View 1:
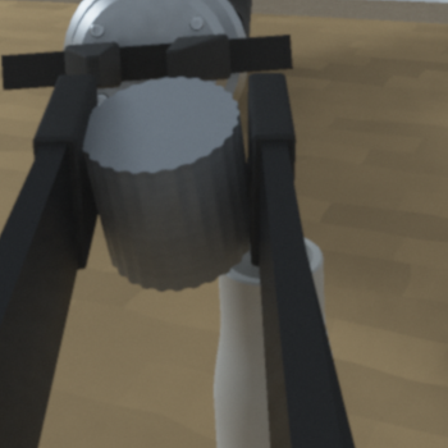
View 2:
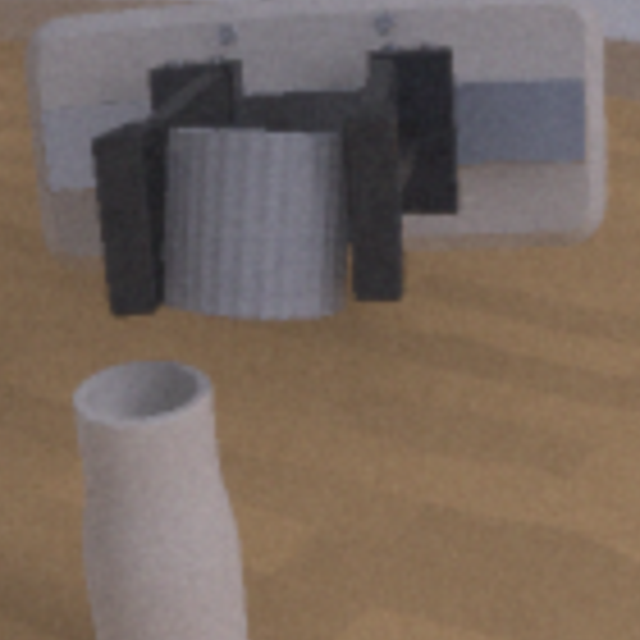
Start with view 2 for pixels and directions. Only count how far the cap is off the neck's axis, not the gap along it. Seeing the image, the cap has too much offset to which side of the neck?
The right
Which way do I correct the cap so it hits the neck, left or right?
left
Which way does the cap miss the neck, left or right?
right
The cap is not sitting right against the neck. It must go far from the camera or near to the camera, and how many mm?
Near to the camera, by 4.9 mm.
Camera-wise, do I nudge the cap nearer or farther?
nearer
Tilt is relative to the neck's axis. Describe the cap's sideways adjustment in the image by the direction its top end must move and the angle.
Left, 7°
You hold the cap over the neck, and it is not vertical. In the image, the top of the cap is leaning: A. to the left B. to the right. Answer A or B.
B
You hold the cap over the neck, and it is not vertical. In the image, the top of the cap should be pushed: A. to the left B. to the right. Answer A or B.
A
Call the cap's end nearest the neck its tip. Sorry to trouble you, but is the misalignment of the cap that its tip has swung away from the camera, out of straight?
No
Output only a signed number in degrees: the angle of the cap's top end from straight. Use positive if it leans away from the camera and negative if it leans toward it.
15
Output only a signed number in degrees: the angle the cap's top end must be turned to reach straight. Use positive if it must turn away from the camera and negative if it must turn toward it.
-15
